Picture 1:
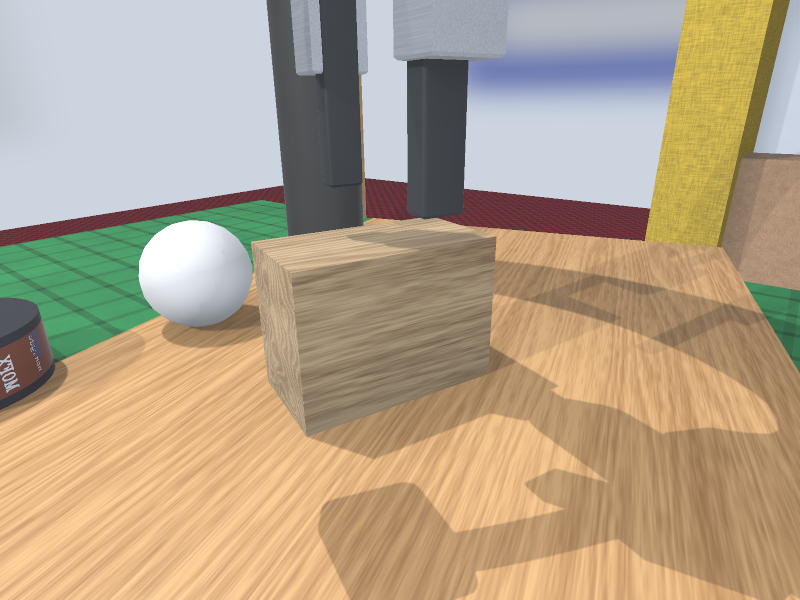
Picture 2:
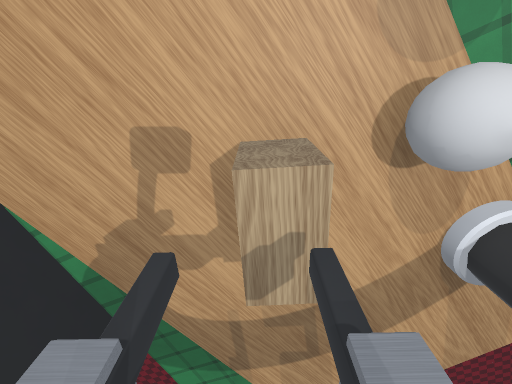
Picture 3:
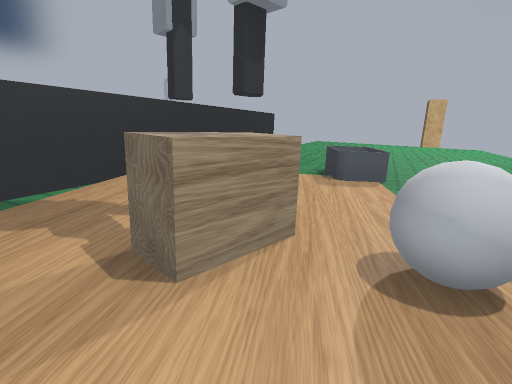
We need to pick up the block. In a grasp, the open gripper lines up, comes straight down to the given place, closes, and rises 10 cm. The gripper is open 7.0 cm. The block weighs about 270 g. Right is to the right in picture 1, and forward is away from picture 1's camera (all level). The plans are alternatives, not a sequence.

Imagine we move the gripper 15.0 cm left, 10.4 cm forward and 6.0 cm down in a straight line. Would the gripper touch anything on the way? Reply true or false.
true

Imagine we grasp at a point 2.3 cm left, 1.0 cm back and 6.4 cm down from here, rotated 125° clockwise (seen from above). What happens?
It slips out as the fingers close.

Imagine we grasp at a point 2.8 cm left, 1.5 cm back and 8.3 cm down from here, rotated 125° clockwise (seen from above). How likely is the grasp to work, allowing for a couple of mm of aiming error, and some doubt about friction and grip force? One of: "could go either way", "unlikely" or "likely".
unlikely

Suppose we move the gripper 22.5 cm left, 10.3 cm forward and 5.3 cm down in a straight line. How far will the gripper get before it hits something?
All the way

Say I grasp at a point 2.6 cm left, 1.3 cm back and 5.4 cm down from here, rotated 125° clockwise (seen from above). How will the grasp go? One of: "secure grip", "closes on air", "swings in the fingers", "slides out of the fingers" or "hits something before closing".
slides out of the fingers

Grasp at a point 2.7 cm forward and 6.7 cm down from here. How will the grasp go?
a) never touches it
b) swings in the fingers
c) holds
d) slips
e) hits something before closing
c

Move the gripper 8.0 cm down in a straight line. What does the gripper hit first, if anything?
The block

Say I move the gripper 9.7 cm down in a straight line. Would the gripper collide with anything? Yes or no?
Yes

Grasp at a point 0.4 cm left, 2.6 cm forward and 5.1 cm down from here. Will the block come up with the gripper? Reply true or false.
true
